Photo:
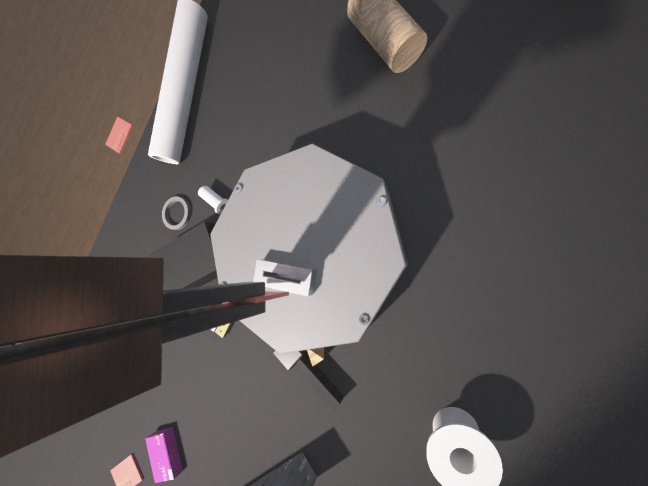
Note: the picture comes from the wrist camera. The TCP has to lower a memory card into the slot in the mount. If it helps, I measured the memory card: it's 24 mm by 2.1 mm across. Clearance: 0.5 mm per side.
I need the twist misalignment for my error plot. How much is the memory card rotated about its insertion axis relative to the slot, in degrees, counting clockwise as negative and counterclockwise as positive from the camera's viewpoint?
11°
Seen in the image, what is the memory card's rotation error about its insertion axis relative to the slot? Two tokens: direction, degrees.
anticlockwise 11
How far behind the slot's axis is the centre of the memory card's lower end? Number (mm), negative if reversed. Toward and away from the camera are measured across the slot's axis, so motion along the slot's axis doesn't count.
4.2
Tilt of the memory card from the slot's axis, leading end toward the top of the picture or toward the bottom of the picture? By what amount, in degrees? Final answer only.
1° down
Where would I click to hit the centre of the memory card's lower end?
[270, 293]
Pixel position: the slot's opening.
[281, 277]
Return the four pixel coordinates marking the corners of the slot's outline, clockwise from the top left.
[263, 271], [300, 278], [299, 283], [263, 276]
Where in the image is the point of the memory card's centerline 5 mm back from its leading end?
[265, 294]
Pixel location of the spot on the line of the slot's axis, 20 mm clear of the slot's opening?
[264, 279]
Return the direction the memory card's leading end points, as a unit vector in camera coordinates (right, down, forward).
[0.35, 0.07, 0.93]
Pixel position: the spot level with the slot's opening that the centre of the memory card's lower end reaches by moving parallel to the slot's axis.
[277, 291]
